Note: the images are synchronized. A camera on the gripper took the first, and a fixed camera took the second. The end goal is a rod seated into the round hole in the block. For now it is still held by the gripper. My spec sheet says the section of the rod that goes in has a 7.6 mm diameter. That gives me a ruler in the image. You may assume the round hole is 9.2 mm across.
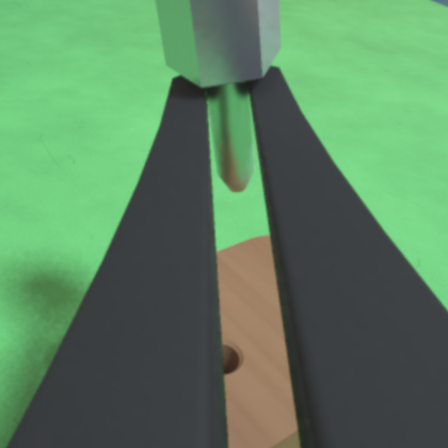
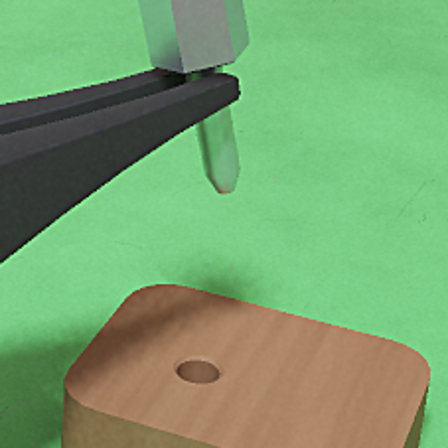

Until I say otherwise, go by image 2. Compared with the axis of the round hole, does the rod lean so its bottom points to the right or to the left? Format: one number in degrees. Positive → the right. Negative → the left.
15
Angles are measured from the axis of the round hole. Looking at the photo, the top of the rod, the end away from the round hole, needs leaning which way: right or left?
right
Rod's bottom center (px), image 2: (226, 190)
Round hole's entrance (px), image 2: (198, 369)
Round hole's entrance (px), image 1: (219, 356)
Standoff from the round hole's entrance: 42 mm
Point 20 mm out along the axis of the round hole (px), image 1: (228, 284)
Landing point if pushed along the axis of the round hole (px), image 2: (209, 365)
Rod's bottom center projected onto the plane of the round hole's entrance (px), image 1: (218, 346)
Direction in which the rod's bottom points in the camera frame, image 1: [0.09, 0.82, 0.57]
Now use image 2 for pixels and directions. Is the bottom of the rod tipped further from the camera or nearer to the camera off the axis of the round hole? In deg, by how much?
Nearer, 2 degrees
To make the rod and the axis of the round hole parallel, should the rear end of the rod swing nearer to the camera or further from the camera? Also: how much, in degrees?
Nearer, 2 degrees
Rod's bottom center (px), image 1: (237, 186)
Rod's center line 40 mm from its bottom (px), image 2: (191, 5)
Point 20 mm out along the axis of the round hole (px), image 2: (206, 288)
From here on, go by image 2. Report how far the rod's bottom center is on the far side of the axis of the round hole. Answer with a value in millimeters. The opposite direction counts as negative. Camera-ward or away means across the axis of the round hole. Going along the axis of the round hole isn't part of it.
2
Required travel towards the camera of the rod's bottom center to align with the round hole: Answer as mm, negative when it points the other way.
2
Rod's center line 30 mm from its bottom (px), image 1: (223, 55)
